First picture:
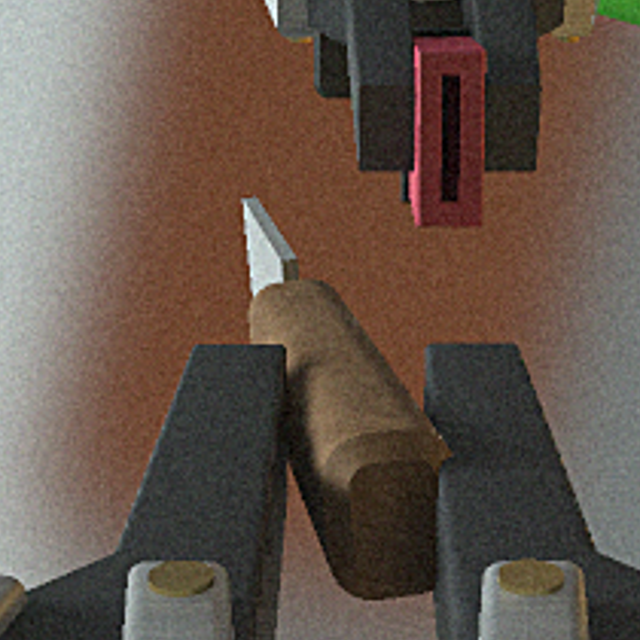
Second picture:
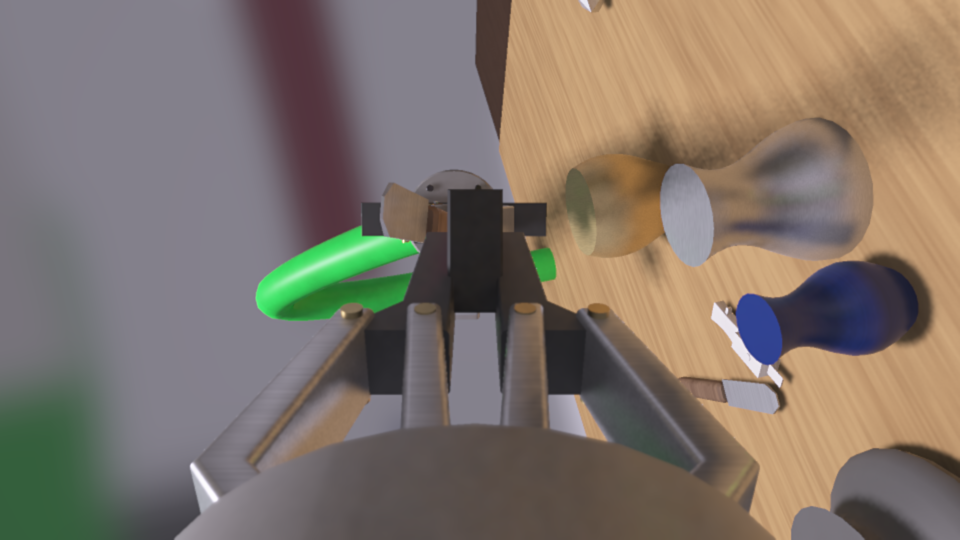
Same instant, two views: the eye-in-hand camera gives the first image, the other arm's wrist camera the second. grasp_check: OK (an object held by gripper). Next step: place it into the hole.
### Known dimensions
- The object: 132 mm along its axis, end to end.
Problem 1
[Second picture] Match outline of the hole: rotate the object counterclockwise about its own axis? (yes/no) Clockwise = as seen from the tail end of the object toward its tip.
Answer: no
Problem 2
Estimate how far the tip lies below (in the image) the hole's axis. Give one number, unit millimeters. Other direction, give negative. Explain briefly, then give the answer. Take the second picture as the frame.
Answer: Tip at (382, 207), hole at (475, 254)
Gap along the axis ≈ 10.7 mm
Pushed straight in, it lands at (376, 203)
Its miss has a component of 50.3 px up in the image
Scale that way ≈ 3.2 px/mm
Offset = 50.3 / 3.2 = 15.7 mm
So: -15.7
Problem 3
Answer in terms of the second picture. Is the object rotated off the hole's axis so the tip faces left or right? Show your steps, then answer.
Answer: Tip at (382, 207)
50 mm back along its center line: (418, 219)
If it were straight, that would be at (401, 219)
The difference has a component of 17.5 px right
At about 2.4 px/mm, that's 17.5 / 2.4 = 7.3 mm
Its tail end leans asin(7.3 / 50) = 8° that way, so its tip points left
So: left
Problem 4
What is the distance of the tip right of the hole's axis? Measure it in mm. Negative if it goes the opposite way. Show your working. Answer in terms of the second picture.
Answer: Tip at (382, 207), hole at (475, 254)
Gap along the axis ≈ 10.7 mm
Pushed straight in, it lands at (376, 203)
Its miss has a component of 98.5 px left
Scale that way ≈ 3.2 px/mm
Offset = 98.5 / 3.2 = 30.8 mm
So: -30.8
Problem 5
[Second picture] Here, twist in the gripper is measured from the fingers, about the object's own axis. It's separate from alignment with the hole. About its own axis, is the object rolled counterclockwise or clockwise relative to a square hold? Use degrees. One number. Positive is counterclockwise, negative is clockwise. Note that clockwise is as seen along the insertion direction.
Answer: 5
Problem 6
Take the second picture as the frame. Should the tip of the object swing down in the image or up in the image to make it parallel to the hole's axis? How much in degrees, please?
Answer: 0°
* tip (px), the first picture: (251, 251)
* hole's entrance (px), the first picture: (450, 139)
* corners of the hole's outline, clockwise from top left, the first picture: (442, 75), (460, 75), (459, 202), (440, 203)
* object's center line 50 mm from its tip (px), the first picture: (286, 318)
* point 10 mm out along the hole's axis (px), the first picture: (454, 146)
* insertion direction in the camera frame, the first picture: [0.00, -0.27, 0.96]
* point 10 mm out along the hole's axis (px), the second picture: (475, 254)
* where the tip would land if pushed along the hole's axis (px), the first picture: (254, 240)
